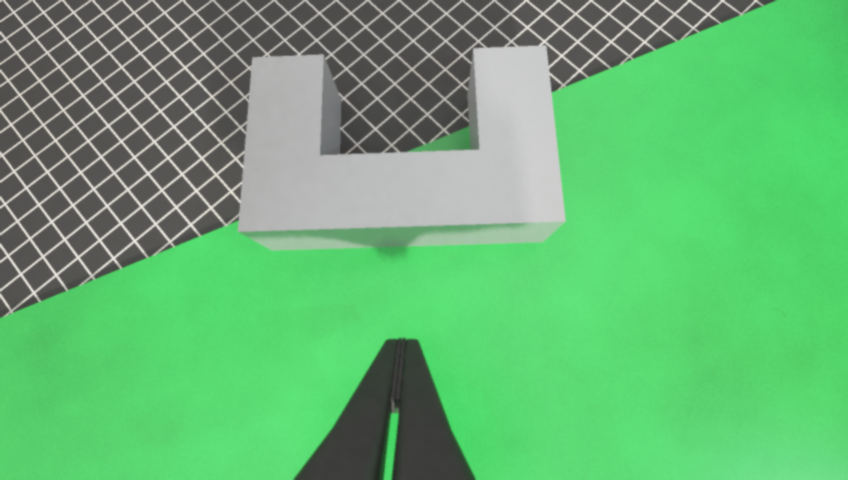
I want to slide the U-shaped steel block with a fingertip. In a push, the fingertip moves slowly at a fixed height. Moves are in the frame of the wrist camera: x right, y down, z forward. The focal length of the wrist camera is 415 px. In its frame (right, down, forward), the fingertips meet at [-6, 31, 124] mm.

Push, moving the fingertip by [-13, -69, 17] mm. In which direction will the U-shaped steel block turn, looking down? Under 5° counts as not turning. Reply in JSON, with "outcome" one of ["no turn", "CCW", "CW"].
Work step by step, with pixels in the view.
The push goes from [402, 343] to [366, 126].
In the view, it goes mostly up.
The center of mass is at [402, 167]. Projected to the push's height, it's at [400, 157].
The push's line passes left of the center of mass.
Pushing up, left of the center of mass, turns it clockwise.
Answer: {"outcome": "CW"}

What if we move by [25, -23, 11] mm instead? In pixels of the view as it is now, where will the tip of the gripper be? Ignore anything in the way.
[480, 263]

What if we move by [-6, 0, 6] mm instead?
[384, 338]

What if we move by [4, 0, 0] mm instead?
[414, 343]

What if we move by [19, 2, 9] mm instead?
[464, 344]
